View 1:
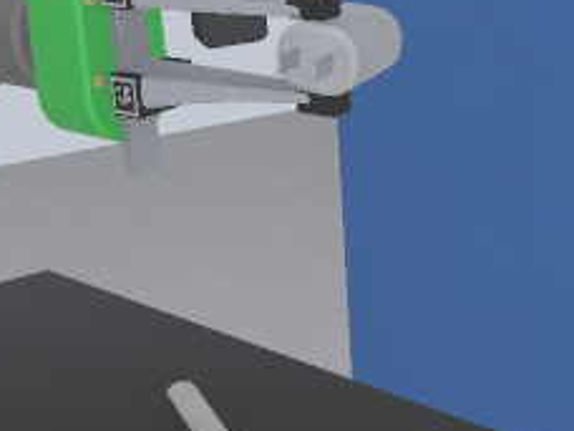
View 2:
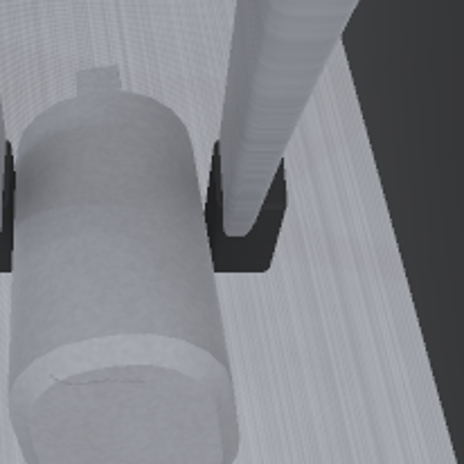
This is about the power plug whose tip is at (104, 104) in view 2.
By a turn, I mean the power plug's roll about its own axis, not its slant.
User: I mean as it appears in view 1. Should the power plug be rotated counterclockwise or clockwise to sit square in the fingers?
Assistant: Counterclockwise
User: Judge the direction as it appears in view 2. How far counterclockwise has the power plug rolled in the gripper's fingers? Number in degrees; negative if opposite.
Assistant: 9.1
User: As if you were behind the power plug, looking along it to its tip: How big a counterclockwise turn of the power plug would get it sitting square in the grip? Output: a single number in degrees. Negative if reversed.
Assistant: -9.1
